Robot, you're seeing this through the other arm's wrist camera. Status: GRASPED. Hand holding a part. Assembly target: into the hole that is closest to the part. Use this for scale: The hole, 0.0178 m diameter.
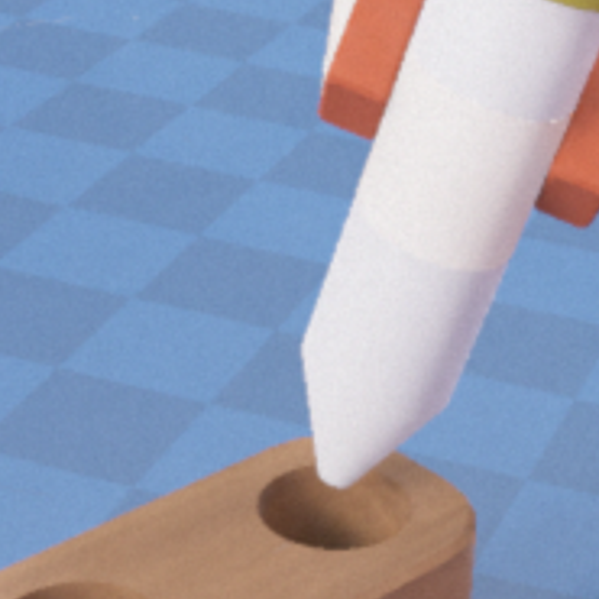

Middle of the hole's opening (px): (335, 505)
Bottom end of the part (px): (336, 474)
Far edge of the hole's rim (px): (335, 463)
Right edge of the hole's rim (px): (412, 507)
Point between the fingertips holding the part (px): (461, 157)
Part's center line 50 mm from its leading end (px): (487, 90)
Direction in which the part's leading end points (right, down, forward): [-0.37, 0.70, 0.61]
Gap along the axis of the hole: 4.0 mm
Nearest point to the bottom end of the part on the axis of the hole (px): (335, 476)
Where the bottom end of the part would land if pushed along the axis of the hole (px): (336, 503)
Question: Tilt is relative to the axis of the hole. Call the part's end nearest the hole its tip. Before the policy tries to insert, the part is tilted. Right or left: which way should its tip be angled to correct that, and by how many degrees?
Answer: Right, 16 degrees
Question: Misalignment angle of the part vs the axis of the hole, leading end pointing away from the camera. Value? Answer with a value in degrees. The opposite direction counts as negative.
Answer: 5
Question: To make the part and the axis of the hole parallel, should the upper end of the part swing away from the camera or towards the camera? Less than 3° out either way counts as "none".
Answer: Away
